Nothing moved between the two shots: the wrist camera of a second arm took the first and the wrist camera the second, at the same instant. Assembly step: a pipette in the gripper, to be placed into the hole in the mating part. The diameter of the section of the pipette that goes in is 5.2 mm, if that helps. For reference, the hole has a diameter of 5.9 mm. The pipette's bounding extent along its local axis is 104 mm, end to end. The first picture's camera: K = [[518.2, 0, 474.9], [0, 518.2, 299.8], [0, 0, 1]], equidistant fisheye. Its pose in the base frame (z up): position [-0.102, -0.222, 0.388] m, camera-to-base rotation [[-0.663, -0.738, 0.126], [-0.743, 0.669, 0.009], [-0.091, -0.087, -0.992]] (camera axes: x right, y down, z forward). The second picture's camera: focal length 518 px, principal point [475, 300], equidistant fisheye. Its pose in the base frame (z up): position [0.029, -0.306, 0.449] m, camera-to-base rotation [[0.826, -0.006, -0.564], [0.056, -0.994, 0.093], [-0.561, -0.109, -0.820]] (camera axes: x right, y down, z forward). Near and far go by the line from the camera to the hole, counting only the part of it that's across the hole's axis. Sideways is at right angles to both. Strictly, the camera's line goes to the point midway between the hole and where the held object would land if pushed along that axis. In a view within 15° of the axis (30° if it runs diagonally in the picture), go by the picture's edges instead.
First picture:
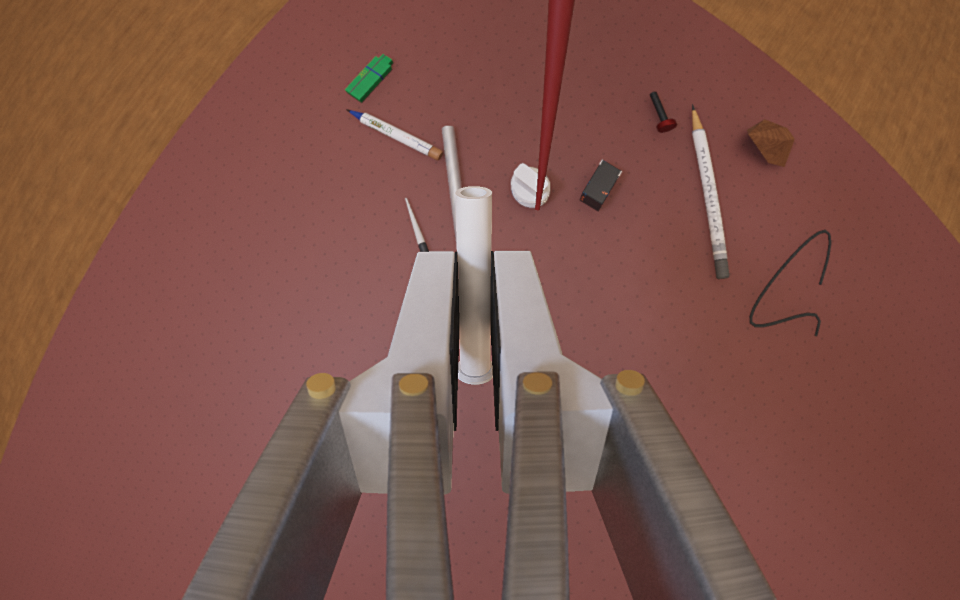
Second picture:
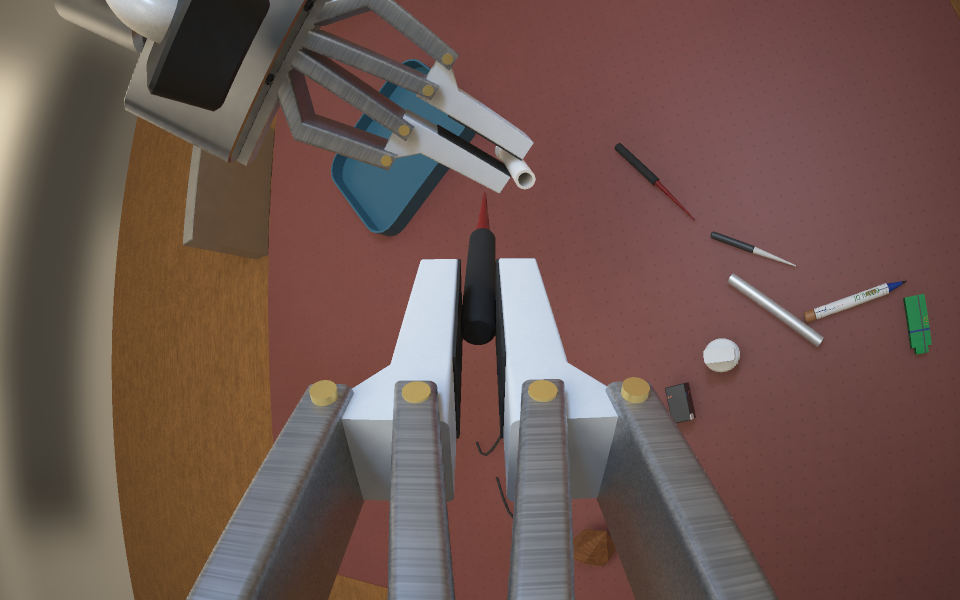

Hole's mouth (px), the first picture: [473, 192]
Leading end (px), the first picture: [537, 209]
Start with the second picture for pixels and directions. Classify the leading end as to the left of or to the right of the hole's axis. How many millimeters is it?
17 mm left
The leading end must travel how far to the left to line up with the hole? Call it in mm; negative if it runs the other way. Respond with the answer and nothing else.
-17
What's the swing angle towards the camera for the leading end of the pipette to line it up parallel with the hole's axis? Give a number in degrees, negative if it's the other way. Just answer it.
4
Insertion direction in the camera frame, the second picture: [-0.09, -0.49, 0.87]
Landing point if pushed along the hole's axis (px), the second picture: [484, 192]
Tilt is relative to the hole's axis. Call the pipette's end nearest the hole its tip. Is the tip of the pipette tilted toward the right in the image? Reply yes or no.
yes
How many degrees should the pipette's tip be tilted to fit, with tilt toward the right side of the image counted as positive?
-6°
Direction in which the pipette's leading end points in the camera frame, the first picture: [-0.05, 0.78, 0.62]
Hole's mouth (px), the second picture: [525, 179]
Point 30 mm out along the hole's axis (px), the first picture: [472, 60]
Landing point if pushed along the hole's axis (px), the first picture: [537, 211]
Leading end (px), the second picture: [484, 192]
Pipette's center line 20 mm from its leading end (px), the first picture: [548, 118]
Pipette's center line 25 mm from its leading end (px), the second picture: [483, 213]
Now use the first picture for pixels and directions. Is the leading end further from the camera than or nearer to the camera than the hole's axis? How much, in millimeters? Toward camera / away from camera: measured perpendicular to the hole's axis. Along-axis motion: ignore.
10 mm nearer
